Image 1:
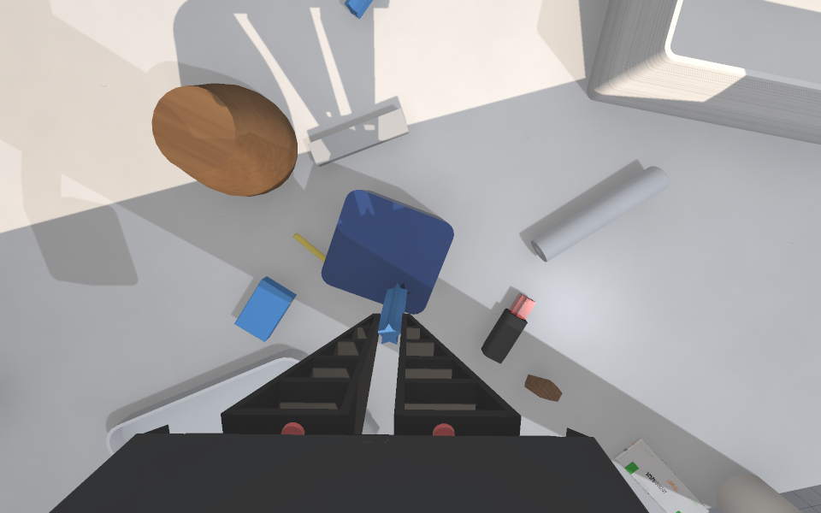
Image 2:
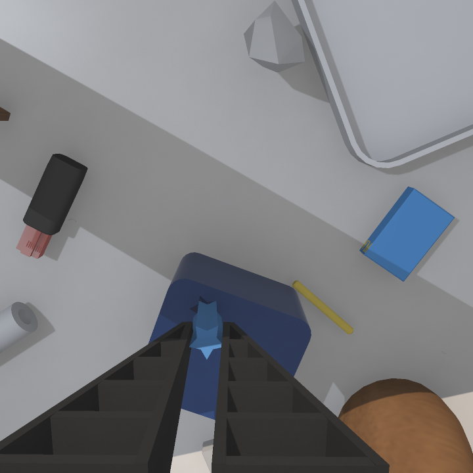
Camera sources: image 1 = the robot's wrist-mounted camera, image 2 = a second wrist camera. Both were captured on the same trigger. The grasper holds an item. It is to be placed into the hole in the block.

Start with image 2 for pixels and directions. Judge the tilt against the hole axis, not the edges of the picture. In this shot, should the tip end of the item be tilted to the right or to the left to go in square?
It should be tilted to the right.
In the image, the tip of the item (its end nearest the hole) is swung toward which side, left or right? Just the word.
left
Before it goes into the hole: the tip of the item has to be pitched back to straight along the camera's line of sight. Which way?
Toward the lens
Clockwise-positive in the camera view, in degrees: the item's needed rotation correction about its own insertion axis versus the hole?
20.1°
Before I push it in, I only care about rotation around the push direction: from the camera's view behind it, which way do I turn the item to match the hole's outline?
Clockwise
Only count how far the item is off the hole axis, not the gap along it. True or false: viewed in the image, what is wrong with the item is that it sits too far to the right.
True
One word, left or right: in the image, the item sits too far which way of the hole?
right
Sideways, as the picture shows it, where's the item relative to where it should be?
Too far right
